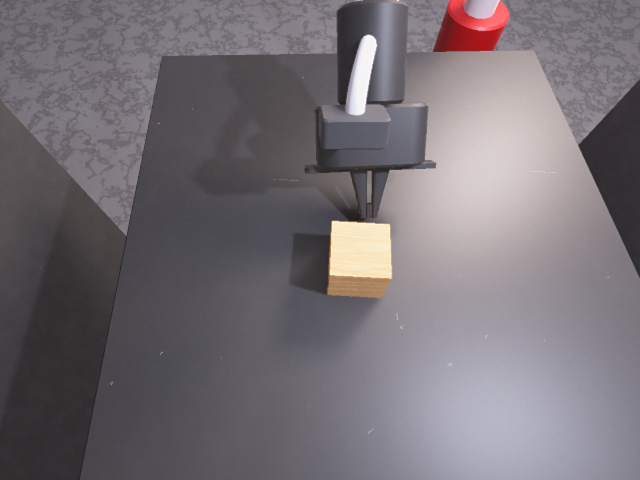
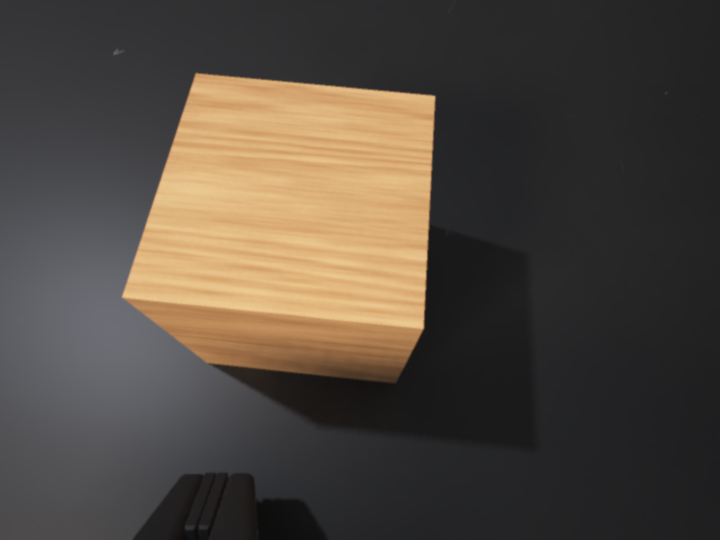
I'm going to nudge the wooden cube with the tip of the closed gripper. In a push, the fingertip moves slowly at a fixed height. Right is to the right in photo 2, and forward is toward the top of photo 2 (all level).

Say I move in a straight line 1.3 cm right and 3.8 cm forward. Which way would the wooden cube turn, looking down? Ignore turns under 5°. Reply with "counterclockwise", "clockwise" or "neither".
neither

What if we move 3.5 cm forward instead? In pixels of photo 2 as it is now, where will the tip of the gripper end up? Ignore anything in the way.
[235, 332]
